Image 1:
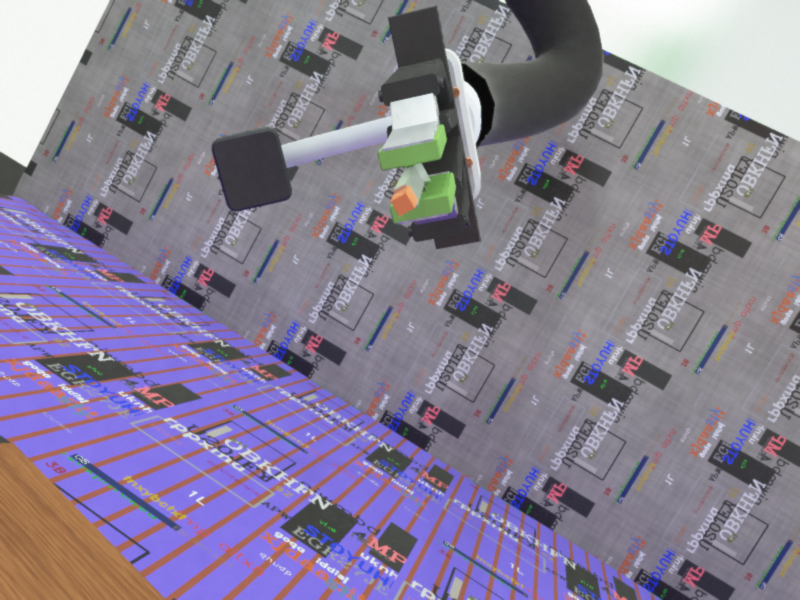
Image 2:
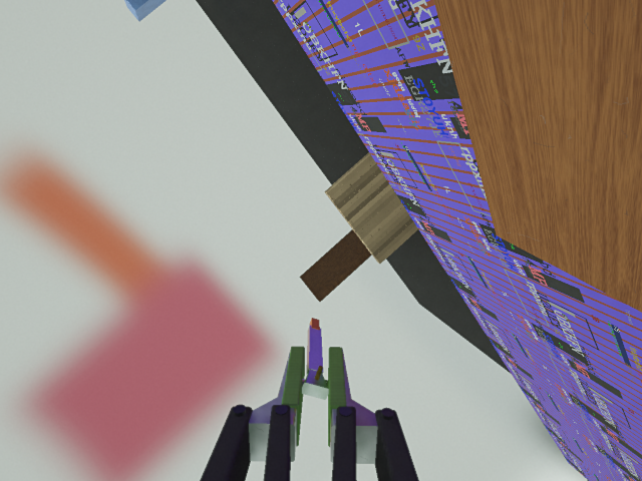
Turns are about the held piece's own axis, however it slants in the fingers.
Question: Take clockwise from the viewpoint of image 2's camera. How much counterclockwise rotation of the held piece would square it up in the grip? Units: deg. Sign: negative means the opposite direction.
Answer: 17
